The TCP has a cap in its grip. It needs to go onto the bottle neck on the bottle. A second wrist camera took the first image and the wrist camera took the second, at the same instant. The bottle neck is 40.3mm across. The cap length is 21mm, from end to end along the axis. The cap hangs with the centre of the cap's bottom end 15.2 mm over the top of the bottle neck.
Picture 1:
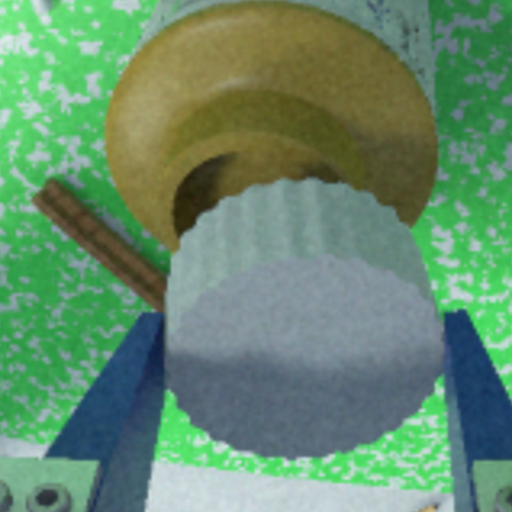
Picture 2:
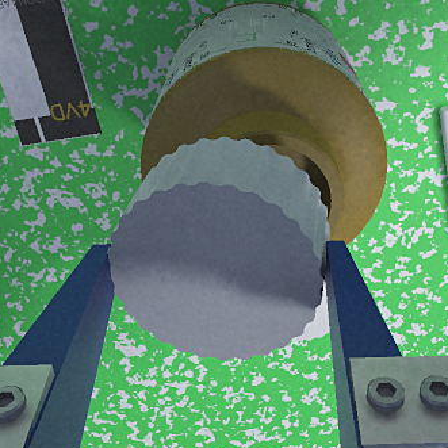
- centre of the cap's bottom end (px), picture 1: x=296, y=287
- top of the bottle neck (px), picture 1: x=256, y=222
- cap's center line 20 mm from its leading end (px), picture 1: x=306, y=365
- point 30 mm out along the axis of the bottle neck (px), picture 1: x=236, y=337
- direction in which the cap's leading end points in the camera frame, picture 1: [-0.18, -0.59, 0.79]
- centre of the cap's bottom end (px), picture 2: x=232, y=225
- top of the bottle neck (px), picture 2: x=267, y=204
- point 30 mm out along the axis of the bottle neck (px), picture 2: x=271, y=266
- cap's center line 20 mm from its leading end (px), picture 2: x=215, y=276
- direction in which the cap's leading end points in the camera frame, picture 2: [0.10, -0.48, 0.87]
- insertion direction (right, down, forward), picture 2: [-0.07, -0.43, 0.90]
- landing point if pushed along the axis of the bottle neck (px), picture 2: x=233, y=196
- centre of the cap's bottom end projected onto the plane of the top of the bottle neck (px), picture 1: x=302, y=232

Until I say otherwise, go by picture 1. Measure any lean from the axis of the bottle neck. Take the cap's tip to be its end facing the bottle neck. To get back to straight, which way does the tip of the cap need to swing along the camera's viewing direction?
Toward the camera

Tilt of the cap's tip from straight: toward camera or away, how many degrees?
Away, 5°

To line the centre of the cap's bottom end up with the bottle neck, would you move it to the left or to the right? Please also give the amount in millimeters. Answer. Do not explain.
left, 9.0 mm

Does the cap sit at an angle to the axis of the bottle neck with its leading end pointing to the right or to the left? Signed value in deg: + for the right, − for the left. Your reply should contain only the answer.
-9

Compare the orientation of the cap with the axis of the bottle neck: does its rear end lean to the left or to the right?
right

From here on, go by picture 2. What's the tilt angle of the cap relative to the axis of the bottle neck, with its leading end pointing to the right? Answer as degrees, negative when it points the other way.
10
